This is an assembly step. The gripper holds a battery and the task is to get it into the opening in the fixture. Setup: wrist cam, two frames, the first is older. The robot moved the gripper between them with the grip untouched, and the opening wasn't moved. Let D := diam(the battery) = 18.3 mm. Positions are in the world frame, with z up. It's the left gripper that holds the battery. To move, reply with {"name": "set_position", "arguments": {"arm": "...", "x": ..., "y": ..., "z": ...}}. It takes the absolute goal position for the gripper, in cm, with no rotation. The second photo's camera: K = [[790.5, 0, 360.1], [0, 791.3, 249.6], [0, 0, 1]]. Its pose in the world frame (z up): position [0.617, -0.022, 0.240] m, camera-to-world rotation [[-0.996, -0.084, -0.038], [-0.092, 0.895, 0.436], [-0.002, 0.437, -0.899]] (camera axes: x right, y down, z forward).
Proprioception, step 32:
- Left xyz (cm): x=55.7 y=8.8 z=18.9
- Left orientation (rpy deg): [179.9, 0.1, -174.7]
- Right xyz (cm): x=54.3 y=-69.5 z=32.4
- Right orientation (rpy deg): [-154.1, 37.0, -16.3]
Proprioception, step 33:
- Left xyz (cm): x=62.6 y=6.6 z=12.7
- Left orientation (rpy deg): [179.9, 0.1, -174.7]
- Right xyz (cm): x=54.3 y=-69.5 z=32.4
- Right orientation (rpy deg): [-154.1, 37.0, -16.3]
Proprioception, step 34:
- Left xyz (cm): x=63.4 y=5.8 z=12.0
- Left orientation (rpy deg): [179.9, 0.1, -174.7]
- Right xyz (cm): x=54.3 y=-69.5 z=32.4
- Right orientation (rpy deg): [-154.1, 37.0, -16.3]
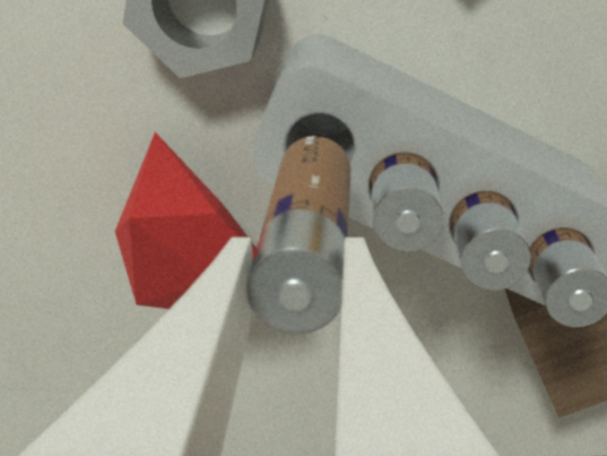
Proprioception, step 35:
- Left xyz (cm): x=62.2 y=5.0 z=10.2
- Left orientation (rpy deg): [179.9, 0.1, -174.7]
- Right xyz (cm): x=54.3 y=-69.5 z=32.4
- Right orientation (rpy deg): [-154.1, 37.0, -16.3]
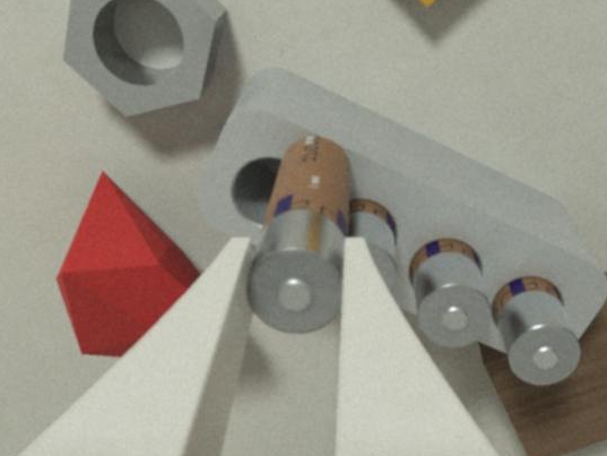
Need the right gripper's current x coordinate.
54.3 cm

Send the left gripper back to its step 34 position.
{"name": "set_position", "arguments": {"arm": "left", "x": 63.4, "y": 5.8, "z": 12.0}}
